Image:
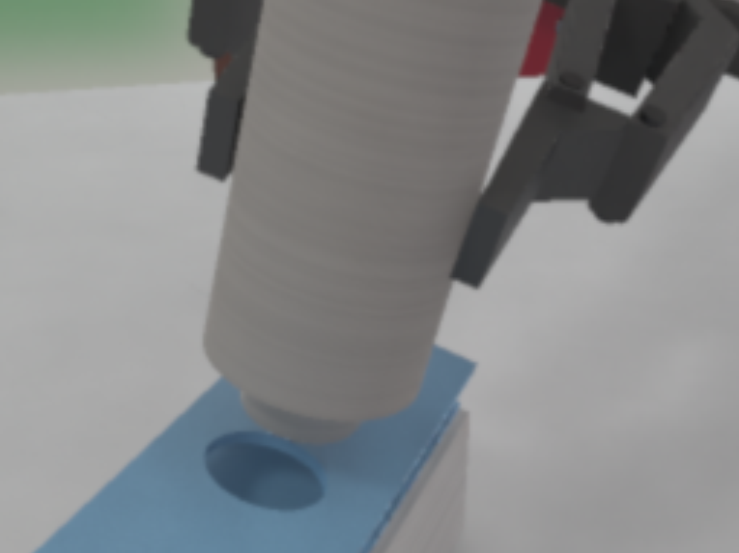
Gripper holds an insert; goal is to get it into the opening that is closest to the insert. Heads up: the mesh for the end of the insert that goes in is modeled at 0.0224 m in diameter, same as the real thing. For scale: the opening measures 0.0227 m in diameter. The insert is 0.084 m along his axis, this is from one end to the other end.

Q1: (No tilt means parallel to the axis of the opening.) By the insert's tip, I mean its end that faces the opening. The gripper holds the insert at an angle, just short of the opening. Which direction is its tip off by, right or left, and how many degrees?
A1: Right, 4 degrees
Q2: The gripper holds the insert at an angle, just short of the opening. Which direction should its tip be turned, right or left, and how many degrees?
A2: Left, 4 degrees
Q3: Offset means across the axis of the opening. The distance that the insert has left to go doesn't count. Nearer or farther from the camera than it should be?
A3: farther
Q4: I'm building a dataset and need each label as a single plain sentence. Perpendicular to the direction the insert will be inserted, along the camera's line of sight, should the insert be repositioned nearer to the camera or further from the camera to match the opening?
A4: It should be repositioned nearer to the camera.
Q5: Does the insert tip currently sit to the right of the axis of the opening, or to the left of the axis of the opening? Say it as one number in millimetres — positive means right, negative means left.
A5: 2.4
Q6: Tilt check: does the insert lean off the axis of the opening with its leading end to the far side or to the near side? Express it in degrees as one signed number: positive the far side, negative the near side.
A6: 0
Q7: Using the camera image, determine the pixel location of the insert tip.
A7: (300, 409)
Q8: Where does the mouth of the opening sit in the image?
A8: (266, 469)
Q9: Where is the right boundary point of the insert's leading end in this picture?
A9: (357, 425)
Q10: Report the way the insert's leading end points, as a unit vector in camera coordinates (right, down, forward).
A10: [-0.23, 0.78, 0.58]
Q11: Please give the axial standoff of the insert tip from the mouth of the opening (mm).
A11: 7.9
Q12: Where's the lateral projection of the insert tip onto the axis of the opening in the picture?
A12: (278, 433)
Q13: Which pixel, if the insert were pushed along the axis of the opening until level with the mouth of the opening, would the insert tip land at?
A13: (289, 444)
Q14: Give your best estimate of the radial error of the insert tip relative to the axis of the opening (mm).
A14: 10.1
